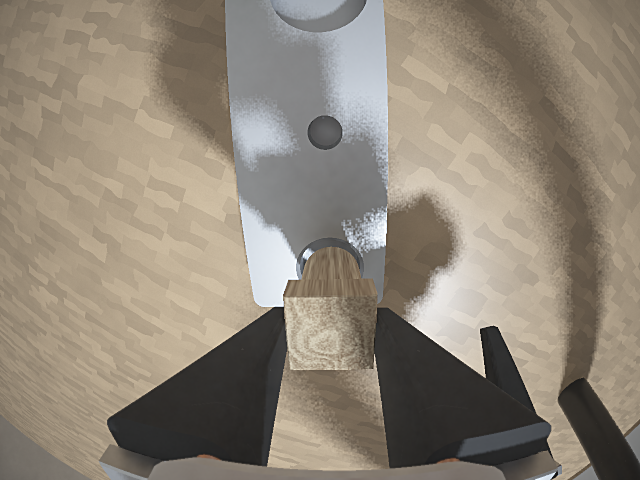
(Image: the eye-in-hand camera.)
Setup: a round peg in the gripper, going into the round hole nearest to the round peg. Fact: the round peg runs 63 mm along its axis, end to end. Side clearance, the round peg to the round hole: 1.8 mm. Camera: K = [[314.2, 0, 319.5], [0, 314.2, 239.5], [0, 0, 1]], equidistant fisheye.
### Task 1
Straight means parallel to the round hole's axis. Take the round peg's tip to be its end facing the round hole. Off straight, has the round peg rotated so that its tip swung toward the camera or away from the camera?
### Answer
Away from the camera
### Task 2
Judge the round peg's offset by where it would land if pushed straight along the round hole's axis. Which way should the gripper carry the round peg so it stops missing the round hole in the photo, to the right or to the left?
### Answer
It should carry it to the left.
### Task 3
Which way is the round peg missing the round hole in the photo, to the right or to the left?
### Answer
It's missing it to the right.
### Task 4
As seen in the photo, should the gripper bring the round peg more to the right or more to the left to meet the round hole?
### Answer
It should bring it more to the left.
